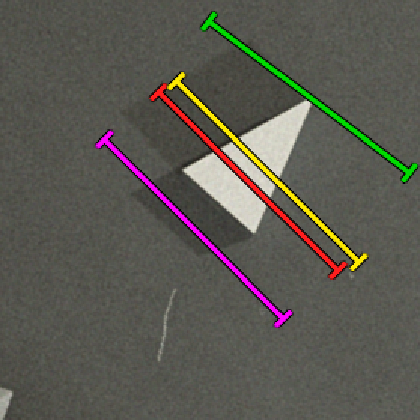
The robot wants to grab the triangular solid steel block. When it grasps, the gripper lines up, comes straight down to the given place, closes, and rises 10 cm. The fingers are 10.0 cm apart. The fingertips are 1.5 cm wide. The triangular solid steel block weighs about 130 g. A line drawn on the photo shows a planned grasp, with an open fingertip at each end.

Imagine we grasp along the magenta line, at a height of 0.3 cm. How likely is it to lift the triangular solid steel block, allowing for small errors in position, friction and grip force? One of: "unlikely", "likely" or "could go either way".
unlikely
